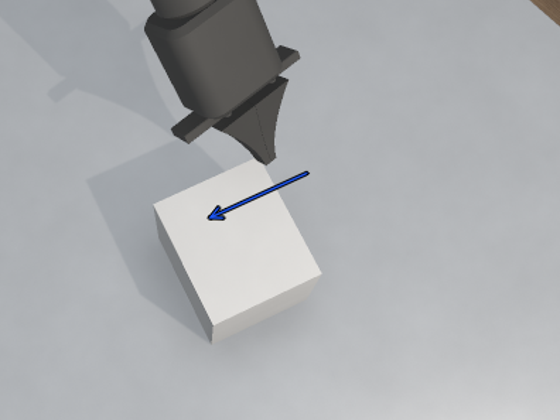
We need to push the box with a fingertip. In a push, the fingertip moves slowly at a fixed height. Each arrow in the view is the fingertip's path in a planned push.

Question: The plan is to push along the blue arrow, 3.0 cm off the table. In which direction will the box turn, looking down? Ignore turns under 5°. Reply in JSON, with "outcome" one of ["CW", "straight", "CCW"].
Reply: {"outcome": "CCW"}
